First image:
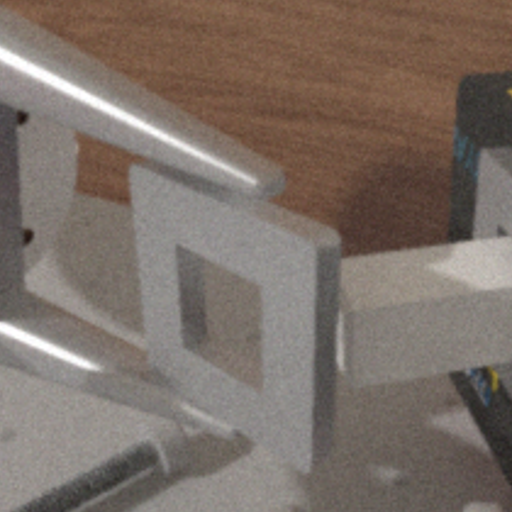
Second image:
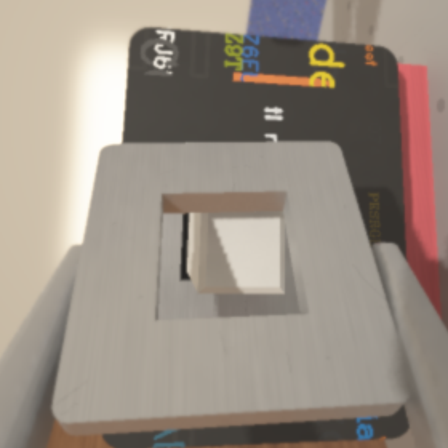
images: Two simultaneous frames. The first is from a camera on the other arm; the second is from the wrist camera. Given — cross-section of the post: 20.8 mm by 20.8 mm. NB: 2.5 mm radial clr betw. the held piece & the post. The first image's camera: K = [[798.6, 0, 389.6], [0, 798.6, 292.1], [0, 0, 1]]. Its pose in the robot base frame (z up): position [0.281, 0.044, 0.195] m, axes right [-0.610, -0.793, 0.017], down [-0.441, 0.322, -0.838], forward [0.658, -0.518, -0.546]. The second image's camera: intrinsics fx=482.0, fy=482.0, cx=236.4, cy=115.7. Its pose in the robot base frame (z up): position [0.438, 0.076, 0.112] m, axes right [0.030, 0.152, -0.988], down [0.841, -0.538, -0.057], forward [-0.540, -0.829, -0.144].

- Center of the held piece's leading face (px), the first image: [244, 306]
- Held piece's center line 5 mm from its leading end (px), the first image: [226, 315]
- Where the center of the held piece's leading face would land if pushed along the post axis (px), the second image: [216, 258]
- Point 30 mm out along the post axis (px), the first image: [197, 346]
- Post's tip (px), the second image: [243, 248]
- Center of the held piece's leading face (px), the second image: [227, 267]
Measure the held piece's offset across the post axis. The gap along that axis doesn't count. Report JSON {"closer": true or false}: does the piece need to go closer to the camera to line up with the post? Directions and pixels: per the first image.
{"closer": false}
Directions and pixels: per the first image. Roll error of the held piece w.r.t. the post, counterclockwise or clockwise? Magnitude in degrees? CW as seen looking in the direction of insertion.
2° counterclockwise
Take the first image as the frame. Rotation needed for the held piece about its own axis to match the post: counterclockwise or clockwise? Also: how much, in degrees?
2° clockwise
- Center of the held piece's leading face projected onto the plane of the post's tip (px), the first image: [331, 294]
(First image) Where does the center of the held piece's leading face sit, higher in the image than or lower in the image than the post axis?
Higher
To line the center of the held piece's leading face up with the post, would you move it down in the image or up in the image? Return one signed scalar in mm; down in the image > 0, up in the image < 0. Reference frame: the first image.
6.8
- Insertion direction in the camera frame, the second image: [-0.15, 0.20, 0.97]
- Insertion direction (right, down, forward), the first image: [0.96, -0.14, 0.25]
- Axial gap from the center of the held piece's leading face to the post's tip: 19.1 mm
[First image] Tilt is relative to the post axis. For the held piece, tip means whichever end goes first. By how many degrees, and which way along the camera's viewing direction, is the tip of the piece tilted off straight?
32° away from the camera
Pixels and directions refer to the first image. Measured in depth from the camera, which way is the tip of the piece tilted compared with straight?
Away from the camera
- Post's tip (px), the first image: [334, 324]
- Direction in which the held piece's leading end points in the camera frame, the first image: [0.62, -0.35, 0.70]
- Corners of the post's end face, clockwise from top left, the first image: [324, 271], [343, 314], [344, 380], [326, 334]
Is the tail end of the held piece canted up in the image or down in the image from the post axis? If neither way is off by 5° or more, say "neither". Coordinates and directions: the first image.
Down
